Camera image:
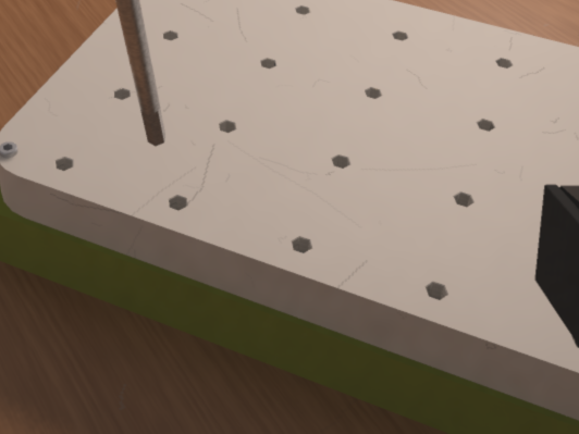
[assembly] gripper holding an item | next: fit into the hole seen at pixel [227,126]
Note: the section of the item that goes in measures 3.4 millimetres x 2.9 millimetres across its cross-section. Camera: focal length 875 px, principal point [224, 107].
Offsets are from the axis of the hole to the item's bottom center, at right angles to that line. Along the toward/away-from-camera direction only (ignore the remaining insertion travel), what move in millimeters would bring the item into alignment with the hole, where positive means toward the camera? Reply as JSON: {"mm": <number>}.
{"mm": -36}
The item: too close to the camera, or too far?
Too close
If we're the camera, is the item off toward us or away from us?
toward us
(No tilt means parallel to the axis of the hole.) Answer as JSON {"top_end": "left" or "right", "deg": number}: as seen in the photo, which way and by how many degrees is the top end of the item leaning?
{"top_end": "left", "deg": 5.3}
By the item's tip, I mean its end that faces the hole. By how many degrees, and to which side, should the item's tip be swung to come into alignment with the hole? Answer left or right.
5.3 degrees, left
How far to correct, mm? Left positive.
-14 mm
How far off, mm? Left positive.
14 mm
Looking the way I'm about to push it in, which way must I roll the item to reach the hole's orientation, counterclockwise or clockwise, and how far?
Counterclockwise, 12.1°.
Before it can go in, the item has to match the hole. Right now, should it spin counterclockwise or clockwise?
counterclockwise
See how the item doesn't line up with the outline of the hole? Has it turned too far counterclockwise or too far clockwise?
clockwise
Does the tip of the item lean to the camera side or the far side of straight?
It leans to the far side, by 14.4°.
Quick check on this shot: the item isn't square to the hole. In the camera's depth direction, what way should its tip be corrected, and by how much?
Toward the camera, 14.4°
